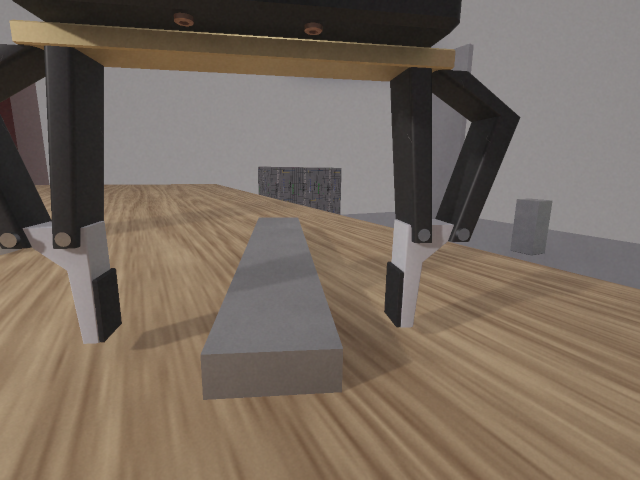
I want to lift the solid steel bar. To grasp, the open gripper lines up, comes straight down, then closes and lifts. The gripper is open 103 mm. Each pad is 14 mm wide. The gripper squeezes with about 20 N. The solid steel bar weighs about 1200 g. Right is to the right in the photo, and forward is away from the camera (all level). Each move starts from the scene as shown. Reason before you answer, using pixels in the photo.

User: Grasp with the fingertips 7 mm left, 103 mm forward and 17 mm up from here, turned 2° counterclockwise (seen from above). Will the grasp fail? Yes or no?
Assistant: Open fingertips: [192, 233] and [350, 230]
Their height above the table: 24 mm
Way in: clear.
Between the pads: nothing. They close 10 mm short of it.
Answer: Yes

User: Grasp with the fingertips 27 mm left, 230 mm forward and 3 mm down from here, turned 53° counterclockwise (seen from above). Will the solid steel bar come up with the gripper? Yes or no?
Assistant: Open fingertips: [237, 237] and [298, 222]
Their height above the table: 4 mm
Way in: clear.
The fingers overlap it by 11 mm from their tips.
They meet a corner or a slope.
That's too steep for friction to hold.
Answer: No

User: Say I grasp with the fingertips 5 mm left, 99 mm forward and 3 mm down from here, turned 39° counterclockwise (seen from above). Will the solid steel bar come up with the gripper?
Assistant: Open fingertips: [205, 281] and [329, 251]
Their height above the table: 4 mm
Way in: clear.
The fingers overlap it by 11 mm from their tips.
They meet a corner or a slope.
That's too steep for friction to hold.
Answer: No.
